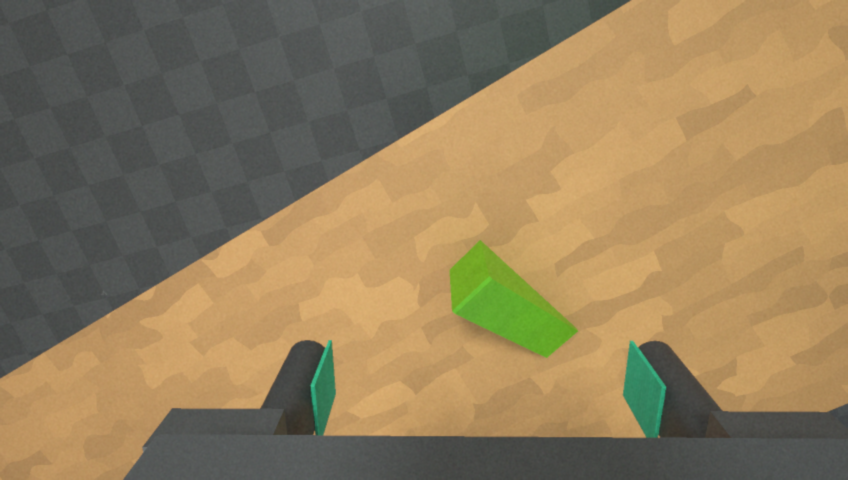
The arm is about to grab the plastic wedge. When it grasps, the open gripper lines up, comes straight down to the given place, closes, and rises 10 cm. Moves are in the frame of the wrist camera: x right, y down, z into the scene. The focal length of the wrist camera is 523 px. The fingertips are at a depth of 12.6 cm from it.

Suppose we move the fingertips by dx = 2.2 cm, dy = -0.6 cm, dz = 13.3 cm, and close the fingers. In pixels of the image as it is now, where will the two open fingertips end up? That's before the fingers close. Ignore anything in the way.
(424, 290) and (566, 290)

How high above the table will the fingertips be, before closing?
2.0 cm

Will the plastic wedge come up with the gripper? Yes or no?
Yes
